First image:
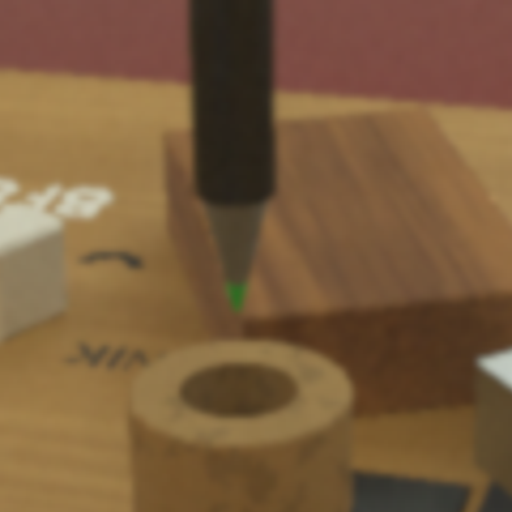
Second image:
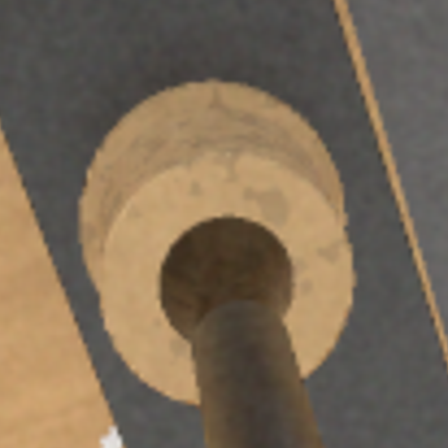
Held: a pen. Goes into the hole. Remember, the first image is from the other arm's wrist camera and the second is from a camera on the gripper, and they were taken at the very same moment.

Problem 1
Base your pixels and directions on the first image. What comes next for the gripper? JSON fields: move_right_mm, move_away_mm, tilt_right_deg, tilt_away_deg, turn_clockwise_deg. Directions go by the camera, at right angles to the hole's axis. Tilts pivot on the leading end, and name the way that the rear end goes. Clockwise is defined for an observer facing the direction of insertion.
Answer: {"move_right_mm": 0.0, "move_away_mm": 0.0, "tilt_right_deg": 0, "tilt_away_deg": 0, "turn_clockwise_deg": 0}
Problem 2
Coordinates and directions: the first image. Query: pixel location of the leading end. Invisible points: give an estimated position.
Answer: (237, 309)
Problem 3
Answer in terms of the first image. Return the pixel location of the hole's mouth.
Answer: (239, 389)
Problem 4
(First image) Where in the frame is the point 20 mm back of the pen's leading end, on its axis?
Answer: (234, 148)
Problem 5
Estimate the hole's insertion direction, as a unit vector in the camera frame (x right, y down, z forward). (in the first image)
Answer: [0.05, 0.85, 0.52]
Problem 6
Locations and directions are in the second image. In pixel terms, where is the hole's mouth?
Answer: (226, 285)
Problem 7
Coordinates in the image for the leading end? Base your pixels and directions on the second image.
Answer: (232, 310)
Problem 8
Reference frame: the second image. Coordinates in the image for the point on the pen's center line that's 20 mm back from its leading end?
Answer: (244, 363)
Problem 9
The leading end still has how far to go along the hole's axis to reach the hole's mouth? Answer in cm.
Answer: 1.08 cm
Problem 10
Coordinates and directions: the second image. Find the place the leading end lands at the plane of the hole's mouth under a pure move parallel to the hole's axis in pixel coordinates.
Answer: (226, 285)
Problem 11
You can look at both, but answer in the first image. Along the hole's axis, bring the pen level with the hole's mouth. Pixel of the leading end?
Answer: (239, 389)
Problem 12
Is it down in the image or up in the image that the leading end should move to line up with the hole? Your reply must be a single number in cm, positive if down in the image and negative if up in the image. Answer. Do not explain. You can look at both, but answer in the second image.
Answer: 0.00
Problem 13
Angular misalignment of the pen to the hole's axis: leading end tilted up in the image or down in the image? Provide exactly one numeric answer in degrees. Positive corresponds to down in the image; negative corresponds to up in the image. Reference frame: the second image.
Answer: 0
